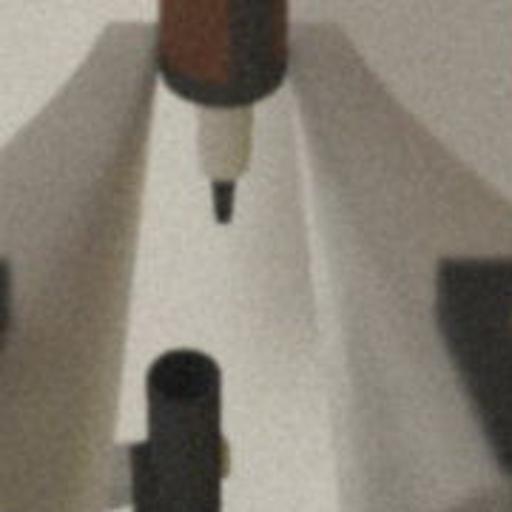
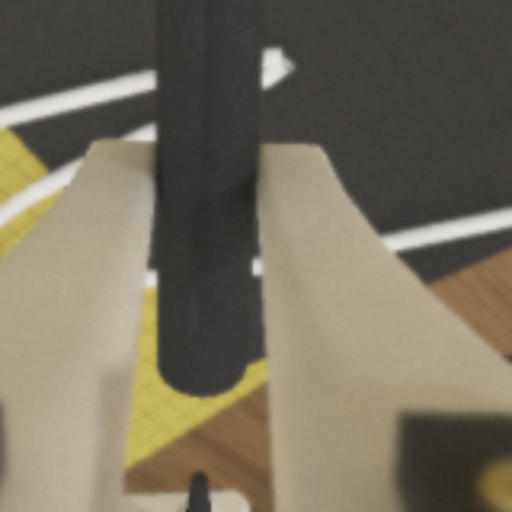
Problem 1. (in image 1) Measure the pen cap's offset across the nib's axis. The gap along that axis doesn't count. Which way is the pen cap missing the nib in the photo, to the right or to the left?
It's missing it to the left.
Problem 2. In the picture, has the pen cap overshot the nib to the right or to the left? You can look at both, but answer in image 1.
It has overshot to the left.
